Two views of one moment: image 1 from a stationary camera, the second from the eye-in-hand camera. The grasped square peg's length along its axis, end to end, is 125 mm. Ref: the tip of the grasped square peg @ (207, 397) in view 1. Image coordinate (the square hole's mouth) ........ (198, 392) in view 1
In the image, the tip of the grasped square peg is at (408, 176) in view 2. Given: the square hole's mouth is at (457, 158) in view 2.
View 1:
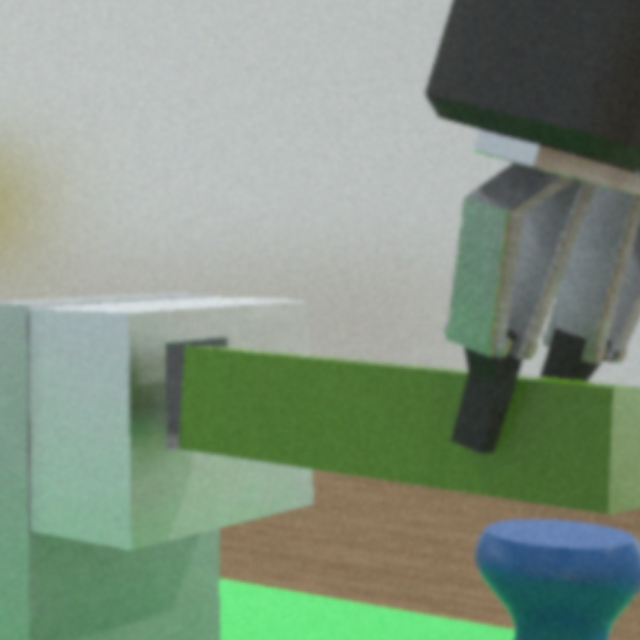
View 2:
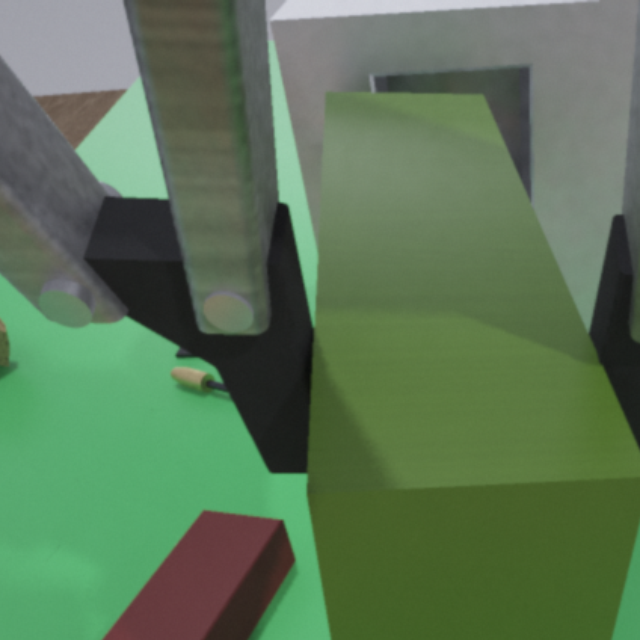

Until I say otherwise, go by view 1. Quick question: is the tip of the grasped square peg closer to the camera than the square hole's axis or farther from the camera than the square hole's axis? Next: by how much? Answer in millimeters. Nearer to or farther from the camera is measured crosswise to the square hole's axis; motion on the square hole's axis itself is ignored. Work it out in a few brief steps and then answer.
View 1: tip at (207, 397), square hole at (198, 392)
View 2: tip at (408, 176), square hole at (457, 158)
Let g be the gap along the axis, d the offset away from view 1's camera, and s the offset downward in view 1
s ≈ 1.2 mm
In view 1 it looks 3.0 mm out along the axis: 0.81 g + 0.59 d = 3.0
In view 2 it looks -10.8 mm across the axis (right is positive): 0.99 d - 0.1 s = -10.8
Solving: g = 11.6 mm, d = -10.8 mm
=> closer, 10.8 mm
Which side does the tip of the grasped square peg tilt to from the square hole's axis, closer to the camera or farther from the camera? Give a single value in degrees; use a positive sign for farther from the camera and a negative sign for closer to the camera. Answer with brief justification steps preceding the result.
If it were straight, the grasped square peg would be seen about 54° from end-on
It's seen about 60° from end-on
Its rear end leans 60 - 54 = 6° farther from the camera, so its tip points closer to the camera
=> -6
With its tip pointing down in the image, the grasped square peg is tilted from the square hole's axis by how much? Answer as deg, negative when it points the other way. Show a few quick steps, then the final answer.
Tip at (207, 397)
50 mm back along its center line: (357, 415)
If it were straight, that would be at (349, 410)
The difference has a component of 4.4 px down in the image
At about 3.47 px/mm, that's 4.4 / 3.47 = 1.3 mm
Its rear end leans asin(1.3 / 50) = 1° that way, so its tip points up in the image
=> -1
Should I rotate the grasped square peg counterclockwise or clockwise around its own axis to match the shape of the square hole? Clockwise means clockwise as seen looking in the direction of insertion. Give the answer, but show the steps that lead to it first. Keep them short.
Across its tip, its midline runs from (204, 447) to (211, 347)
Matched to the square hole, that would run from (206, 447) to (208, 347)
So it's rolled about 5° clockwise
=> counterclockwise
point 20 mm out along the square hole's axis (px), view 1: (250, 397)
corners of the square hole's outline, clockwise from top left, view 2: (373, 77), (529, 67), (531, 229), (394, 238)
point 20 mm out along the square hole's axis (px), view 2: (459, 188)
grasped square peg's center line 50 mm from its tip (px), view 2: (425, 281)
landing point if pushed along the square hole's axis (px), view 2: (409, 160)
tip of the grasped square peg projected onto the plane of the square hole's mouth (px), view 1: (178, 394)
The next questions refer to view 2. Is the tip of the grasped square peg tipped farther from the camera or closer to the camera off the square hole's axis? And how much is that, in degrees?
closer, 1°
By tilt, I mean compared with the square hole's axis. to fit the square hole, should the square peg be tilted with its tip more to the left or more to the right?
right
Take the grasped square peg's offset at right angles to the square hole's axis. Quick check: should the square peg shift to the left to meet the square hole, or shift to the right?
It should shift to the right.
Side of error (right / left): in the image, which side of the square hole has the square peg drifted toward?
Left
